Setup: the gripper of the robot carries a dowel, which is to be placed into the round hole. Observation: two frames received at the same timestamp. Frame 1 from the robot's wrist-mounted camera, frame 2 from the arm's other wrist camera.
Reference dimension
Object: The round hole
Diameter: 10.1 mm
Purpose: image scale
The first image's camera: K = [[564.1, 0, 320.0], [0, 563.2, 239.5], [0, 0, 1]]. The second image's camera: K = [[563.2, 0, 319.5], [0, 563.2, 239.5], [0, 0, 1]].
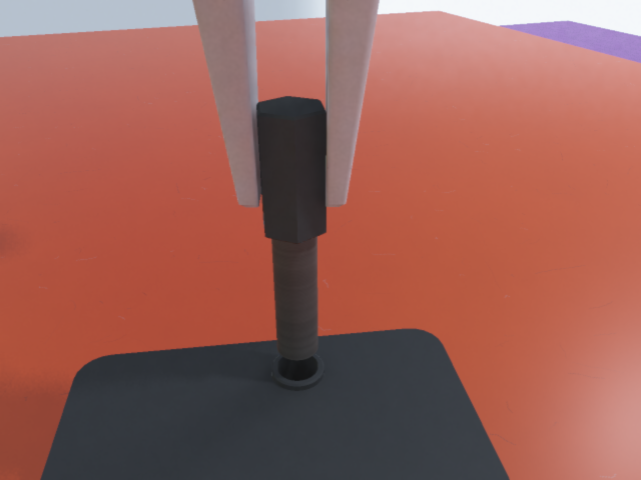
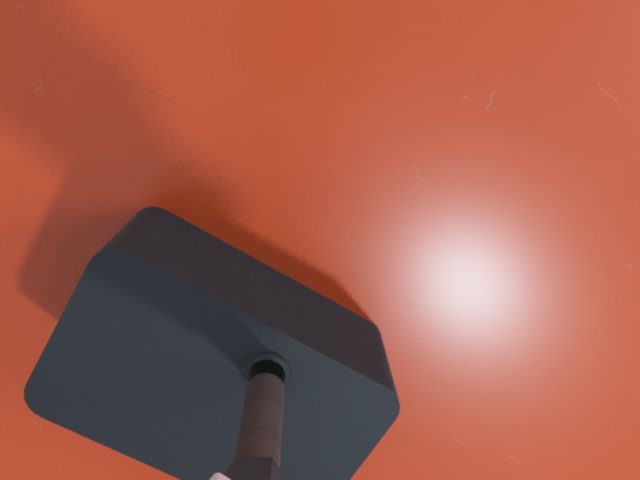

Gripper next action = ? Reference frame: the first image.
It's lined up and straight, so push it straight in.
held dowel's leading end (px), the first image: (297, 346)
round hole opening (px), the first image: (297, 366)
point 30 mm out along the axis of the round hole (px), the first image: (295, 262)
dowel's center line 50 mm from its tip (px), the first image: (291, 147)
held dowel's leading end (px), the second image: (265, 389)
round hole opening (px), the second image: (266, 376)
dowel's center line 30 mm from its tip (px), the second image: (255, 473)
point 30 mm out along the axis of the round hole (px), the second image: (258, 453)
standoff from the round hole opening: 6.2 mm
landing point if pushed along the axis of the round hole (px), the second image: (267, 376)
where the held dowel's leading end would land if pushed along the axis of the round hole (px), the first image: (298, 365)
